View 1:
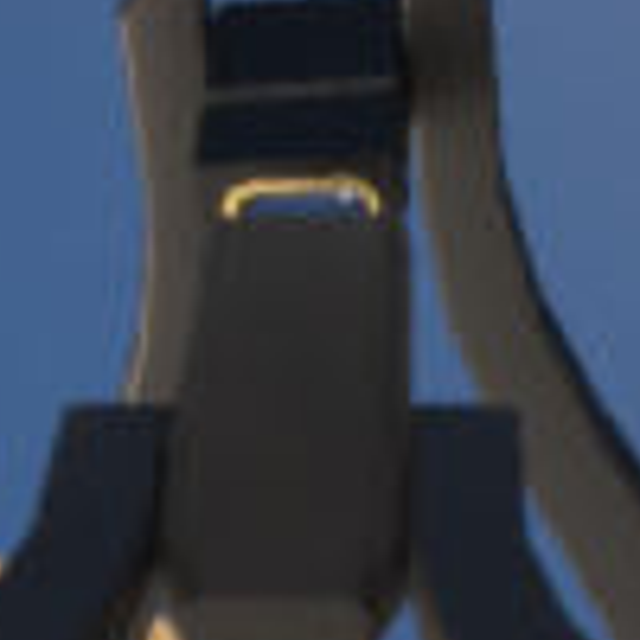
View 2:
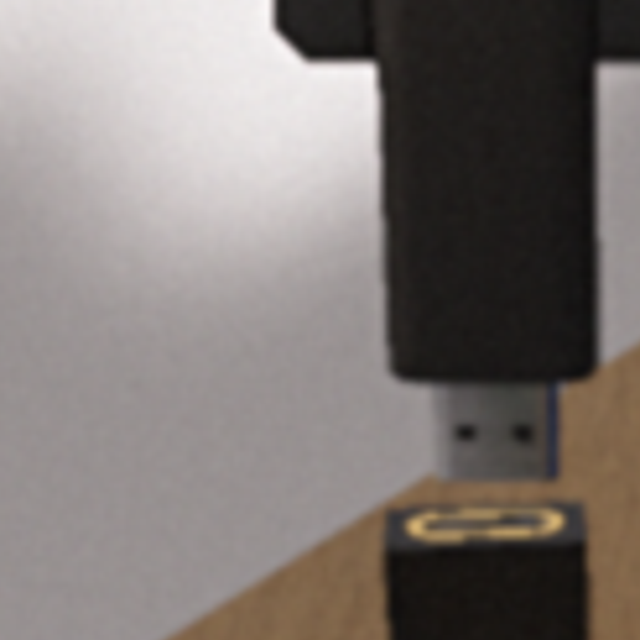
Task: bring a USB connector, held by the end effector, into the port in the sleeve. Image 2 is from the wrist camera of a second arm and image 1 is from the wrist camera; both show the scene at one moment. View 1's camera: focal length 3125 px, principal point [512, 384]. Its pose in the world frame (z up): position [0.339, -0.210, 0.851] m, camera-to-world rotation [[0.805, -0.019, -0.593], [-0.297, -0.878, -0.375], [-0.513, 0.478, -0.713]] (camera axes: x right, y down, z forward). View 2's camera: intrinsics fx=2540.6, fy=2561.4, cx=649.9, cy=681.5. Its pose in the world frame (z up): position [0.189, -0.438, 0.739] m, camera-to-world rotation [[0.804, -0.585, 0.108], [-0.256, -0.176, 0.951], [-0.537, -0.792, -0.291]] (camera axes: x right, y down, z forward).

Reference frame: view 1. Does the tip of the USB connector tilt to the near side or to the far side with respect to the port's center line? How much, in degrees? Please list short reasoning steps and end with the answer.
If it were straight, the USB connector would be seen about 33° from end-on
It's seen about 28° from end-on
Its tail end leans 33 - 28 = 5° to the near side, so its tip points to the far side
So: 5° to the far side
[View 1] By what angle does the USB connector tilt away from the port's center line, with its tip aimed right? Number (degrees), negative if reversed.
0
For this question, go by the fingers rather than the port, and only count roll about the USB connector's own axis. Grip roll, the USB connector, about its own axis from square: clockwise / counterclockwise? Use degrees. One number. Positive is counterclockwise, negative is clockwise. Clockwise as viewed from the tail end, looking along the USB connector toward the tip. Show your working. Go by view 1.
Across its tip, its midline runs from [247, 210] to [372, 211]
Square in the fingers, that would run from [247, 210] to [372, 211]
So it's rolled about 0°
So: 0
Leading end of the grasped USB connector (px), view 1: [310, 211]
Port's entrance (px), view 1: [300, 207]
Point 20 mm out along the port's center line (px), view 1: [285, 385]
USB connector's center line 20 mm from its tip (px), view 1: [297, 365]
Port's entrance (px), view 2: [485, 524]
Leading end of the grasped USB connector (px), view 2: [497, 479]
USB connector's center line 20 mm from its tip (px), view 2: [489, 170]
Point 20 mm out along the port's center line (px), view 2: [470, 223]
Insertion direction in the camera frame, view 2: [0.02, 0.91, 0.41]
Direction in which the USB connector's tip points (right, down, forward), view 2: [0.01, 0.95, 0.32]
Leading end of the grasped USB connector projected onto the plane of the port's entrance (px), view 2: [499, 516]
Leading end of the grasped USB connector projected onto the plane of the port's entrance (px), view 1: [311, 189]
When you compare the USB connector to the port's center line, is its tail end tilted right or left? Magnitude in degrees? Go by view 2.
1° right
